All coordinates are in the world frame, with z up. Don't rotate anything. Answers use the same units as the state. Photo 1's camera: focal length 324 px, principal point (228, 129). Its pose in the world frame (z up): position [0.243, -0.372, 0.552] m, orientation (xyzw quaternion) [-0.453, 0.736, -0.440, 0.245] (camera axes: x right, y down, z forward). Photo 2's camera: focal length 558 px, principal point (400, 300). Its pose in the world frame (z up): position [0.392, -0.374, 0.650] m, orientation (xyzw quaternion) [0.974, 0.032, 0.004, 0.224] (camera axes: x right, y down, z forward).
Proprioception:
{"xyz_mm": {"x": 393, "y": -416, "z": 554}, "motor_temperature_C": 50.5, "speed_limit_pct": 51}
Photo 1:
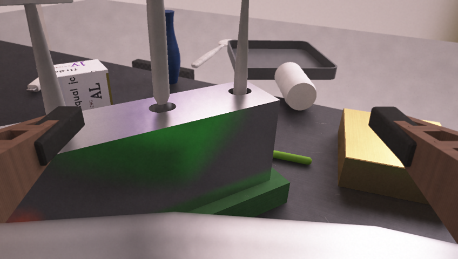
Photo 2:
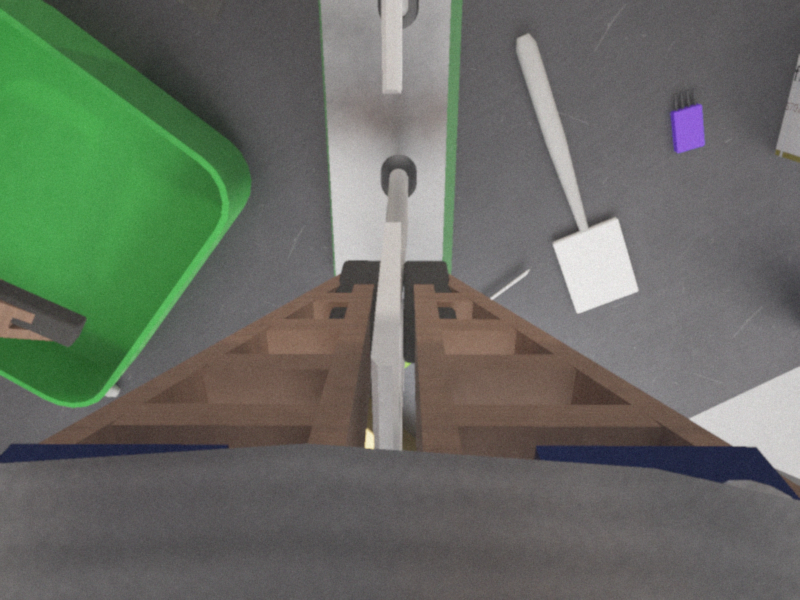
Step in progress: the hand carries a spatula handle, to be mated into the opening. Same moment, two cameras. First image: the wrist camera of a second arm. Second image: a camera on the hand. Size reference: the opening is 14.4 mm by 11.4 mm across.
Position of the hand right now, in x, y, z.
{"x": 393, "y": -416, "z": 554}
